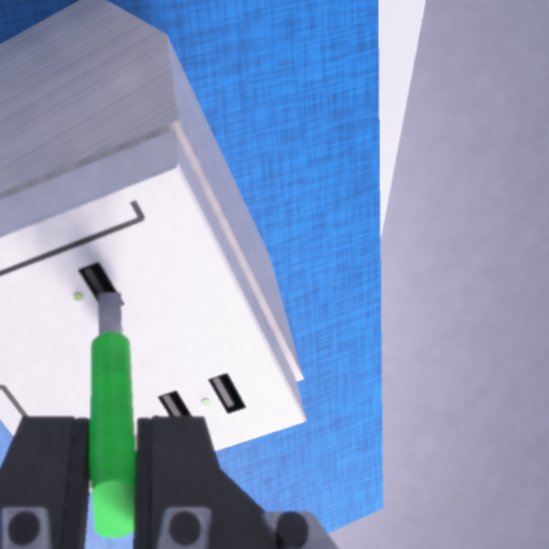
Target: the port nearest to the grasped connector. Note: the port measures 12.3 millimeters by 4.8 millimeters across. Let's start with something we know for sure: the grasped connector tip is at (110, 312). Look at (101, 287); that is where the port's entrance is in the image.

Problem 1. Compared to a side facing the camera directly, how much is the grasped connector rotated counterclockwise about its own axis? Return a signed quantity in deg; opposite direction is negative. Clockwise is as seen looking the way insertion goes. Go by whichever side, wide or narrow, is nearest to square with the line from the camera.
1
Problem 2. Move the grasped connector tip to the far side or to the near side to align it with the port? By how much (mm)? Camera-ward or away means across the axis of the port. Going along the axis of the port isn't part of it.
near side, 5.0 mm
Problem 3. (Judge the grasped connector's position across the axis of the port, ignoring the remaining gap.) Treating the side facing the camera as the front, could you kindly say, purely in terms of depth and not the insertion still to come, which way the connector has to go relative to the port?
Toward the front
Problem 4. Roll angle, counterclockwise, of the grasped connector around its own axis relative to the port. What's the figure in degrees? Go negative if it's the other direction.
-23
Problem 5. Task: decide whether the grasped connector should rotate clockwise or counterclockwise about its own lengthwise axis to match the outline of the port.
counterclockwise
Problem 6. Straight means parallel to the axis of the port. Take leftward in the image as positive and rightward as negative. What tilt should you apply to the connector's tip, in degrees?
-2°
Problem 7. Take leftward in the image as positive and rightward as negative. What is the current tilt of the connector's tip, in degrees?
2°
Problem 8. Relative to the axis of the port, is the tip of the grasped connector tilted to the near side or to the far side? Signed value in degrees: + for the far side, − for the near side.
-6
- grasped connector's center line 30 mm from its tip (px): (113, 451)
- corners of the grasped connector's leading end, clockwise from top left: (98, 292), (121, 291), (122, 332), (100, 333)
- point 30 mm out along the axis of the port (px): (95, 410)
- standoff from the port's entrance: 1.8 mm
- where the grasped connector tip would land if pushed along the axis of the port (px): (111, 306)
